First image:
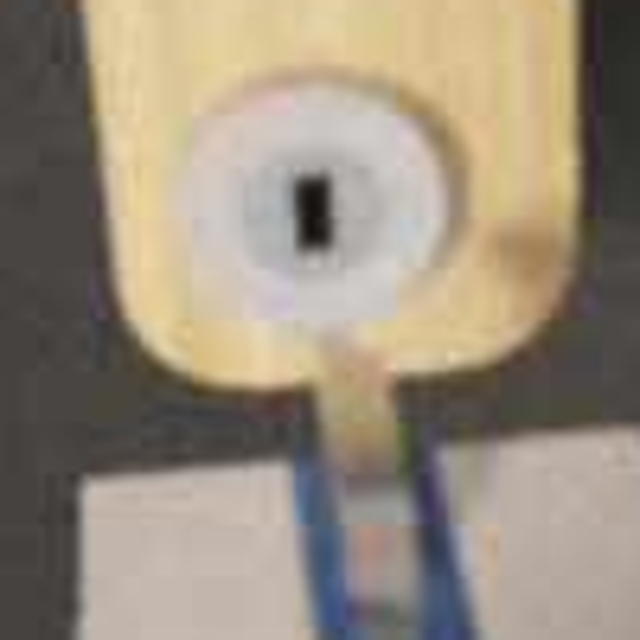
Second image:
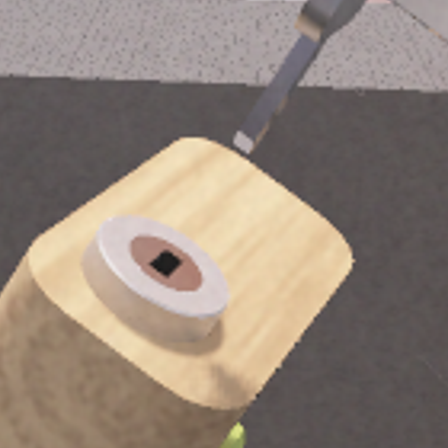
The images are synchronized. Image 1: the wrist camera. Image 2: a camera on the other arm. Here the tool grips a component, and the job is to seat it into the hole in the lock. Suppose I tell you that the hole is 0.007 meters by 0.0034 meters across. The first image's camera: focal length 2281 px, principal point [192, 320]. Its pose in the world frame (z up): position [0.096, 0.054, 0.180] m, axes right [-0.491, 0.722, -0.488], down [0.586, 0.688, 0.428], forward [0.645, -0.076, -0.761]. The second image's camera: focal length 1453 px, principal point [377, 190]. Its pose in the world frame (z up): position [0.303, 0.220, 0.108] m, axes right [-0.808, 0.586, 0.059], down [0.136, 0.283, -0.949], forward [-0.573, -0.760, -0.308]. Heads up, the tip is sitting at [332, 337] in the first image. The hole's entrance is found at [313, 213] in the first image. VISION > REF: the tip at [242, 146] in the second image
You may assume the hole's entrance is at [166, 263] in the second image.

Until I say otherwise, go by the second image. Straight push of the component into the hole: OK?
Yes. It's lined up and straight, so slide it straight in.

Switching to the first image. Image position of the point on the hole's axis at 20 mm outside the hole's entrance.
[332, 322]

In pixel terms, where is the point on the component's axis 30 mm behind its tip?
[367, 558]

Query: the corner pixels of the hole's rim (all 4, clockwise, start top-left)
[289, 176], [331, 172], [337, 250], [296, 254]

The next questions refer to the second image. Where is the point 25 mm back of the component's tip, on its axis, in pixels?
[335, 6]

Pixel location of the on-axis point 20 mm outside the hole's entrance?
[234, 160]

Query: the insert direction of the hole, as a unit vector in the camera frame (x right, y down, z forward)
[-0.55, 0.75, 0.37]

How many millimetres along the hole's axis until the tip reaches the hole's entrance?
22 mm

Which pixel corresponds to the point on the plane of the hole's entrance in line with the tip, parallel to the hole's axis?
[165, 262]

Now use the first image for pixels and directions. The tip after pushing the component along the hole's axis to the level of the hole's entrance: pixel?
[311, 214]

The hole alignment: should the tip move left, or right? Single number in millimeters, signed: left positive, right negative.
0
